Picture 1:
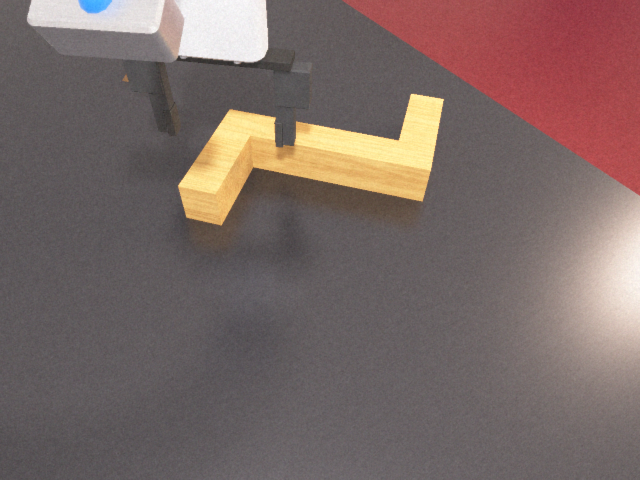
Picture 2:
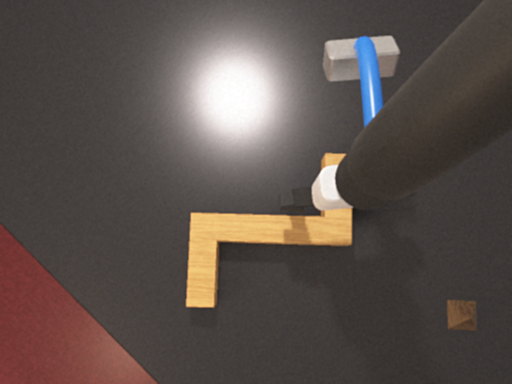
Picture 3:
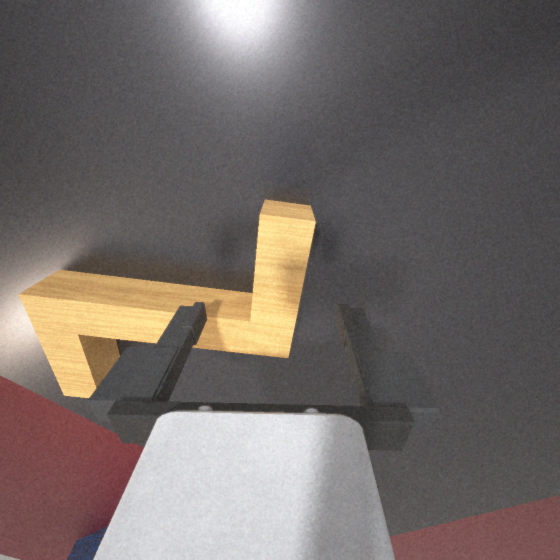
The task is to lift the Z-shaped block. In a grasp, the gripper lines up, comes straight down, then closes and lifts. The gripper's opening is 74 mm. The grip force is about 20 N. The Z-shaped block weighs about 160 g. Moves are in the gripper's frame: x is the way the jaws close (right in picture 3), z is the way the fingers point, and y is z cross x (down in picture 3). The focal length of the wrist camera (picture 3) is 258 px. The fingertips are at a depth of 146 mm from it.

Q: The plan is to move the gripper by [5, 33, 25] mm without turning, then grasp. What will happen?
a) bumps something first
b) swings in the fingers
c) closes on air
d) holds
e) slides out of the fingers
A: a

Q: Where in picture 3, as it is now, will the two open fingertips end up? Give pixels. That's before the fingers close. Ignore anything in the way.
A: [228, 327] and [332, 329]

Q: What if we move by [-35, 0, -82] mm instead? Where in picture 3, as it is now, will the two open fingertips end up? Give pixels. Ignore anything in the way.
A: [15, 473] and [262, 481]

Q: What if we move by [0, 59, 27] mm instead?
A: [226, 351] and [322, 353]
